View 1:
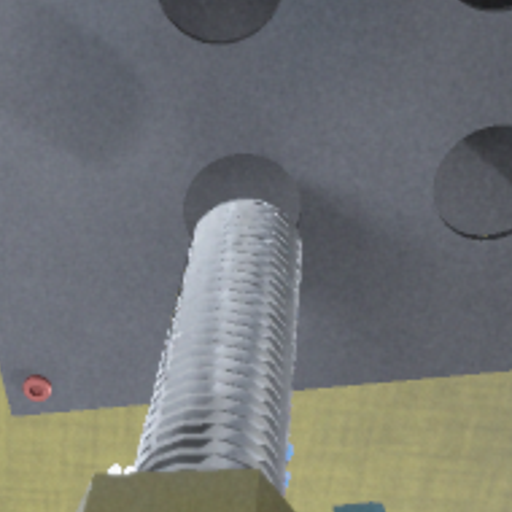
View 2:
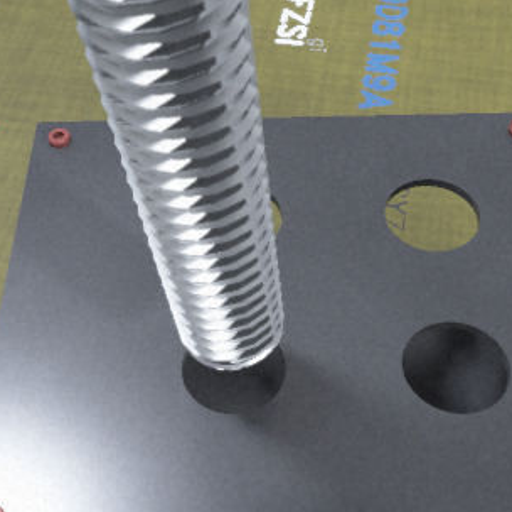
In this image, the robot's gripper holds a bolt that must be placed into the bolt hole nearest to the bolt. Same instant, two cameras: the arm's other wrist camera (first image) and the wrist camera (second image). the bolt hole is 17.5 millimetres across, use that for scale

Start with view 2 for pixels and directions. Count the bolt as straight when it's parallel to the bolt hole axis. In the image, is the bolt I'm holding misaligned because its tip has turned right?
Yes

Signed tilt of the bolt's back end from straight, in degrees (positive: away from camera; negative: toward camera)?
+1.6°

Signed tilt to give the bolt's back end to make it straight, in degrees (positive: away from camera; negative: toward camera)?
-1.6°
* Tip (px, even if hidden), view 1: [246, 249]
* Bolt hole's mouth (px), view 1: [242, 211]
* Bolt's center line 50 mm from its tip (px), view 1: [212, 455]
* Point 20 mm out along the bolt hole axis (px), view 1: [245, 274]
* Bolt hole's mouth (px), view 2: [233, 367]
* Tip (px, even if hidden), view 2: [232, 328]
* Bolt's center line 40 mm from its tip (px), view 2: [184, 110]
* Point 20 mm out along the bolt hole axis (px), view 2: [229, 296]
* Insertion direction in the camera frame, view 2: [0.04, 0.48, 0.88]
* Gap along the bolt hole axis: 12.1 mm
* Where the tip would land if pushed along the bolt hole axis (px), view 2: [234, 368]
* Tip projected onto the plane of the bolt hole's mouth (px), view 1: [244, 212]
